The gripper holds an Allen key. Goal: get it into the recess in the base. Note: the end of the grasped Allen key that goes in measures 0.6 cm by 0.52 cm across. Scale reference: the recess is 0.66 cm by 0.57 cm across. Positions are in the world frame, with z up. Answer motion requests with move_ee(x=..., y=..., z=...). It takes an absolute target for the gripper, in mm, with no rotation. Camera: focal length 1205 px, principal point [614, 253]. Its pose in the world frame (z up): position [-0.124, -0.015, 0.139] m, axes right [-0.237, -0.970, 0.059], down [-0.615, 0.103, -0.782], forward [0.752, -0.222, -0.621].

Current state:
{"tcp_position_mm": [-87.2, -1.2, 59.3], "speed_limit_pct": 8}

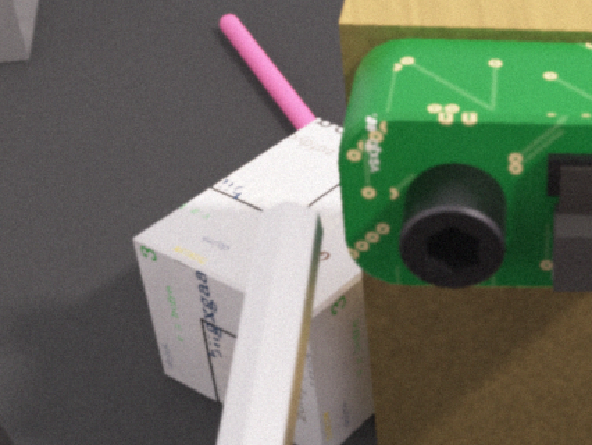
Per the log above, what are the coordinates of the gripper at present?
[-87.2, -1.2, 59.3]

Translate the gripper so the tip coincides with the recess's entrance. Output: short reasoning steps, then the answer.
Now at [-87.2, -1.2, 59.3]
Move by [6.9, -15.3, -11.2]
x: -87.2 + 6.9 = -80.3
y: -1.2 - 15.3 = -16.5
z: 59.3 - 11.2 = 48.1
Answer: move_ee(x=-80.3, y=-16.5, z=48.1)

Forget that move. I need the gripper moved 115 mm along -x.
move_ee(x=-202.2, y=-1.2, z=59.3)
